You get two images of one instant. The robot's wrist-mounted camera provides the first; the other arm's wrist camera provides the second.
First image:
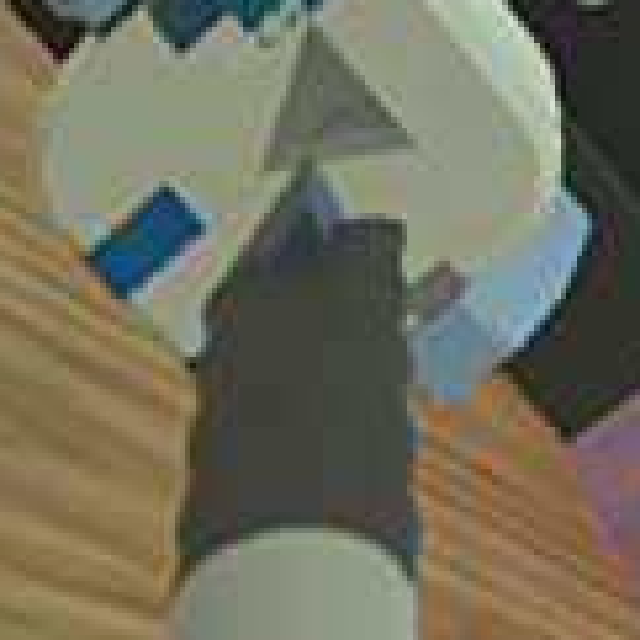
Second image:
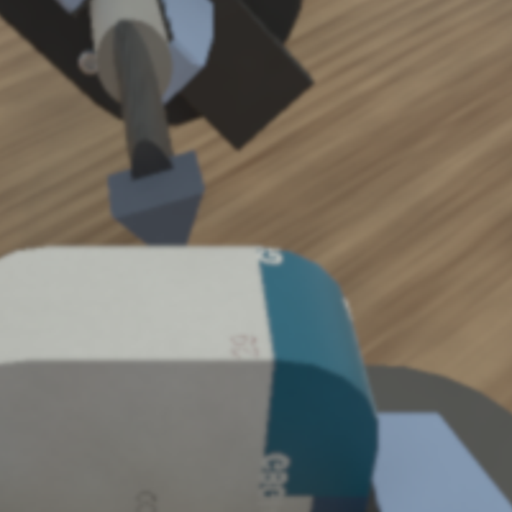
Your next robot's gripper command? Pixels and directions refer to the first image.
Tilt the gripped insert's rear end 4 degrees left and 3 degrees to the near side, pivoting on its tip. Twist it 16 degrees counterclockwise, as seen from its rear end. Then push it straight in.
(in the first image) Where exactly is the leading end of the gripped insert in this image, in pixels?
[305, 230]
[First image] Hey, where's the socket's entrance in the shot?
[328, 114]
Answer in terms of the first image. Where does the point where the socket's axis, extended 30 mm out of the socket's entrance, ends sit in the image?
[297, 263]
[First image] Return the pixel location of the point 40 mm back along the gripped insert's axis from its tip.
[291, 563]
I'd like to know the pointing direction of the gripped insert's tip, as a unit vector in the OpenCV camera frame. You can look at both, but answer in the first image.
[0.01, -0.63, 0.78]
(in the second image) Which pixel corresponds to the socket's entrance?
[171, 360]
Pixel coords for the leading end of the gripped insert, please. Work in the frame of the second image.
[165, 228]
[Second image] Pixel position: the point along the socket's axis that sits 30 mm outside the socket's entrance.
[167, 194]
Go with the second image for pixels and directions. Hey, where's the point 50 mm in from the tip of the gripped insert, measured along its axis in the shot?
[132, 52]
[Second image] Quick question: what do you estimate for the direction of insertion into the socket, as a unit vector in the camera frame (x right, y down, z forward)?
[0.00, 0.64, -0.76]
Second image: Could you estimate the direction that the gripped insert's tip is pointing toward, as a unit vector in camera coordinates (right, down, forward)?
[0.09, 0.64, -0.76]
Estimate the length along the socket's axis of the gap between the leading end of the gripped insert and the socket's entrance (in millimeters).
23.1 mm
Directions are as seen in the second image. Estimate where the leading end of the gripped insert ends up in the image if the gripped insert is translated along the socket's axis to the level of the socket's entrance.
[168, 362]
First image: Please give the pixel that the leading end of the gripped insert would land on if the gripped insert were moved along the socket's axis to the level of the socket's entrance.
[328, 119]
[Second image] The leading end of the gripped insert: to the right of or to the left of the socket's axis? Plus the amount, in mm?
Left, 0.3 mm
